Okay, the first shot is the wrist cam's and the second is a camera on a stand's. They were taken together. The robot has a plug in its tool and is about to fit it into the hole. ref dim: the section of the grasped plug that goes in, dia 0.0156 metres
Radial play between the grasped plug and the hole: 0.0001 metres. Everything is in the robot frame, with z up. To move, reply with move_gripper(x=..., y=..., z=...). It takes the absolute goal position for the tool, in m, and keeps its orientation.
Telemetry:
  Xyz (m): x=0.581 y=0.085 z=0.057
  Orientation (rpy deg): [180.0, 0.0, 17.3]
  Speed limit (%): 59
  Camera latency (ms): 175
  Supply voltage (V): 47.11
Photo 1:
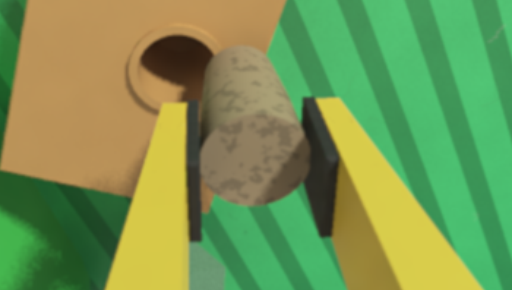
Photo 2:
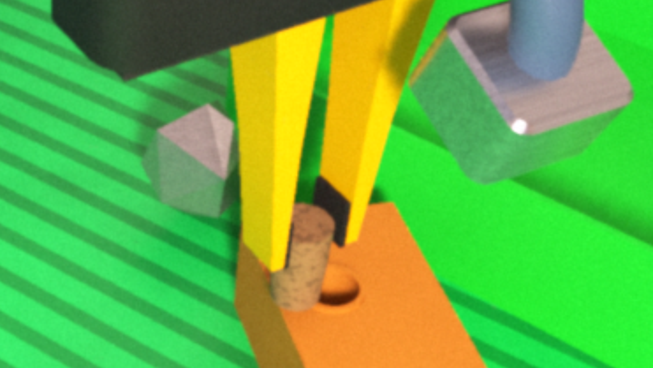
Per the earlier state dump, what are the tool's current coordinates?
x=0.581 y=0.085 z=0.057
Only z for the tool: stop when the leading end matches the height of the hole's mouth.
move_gripper(x=0.581, y=0.085, z=0.055)
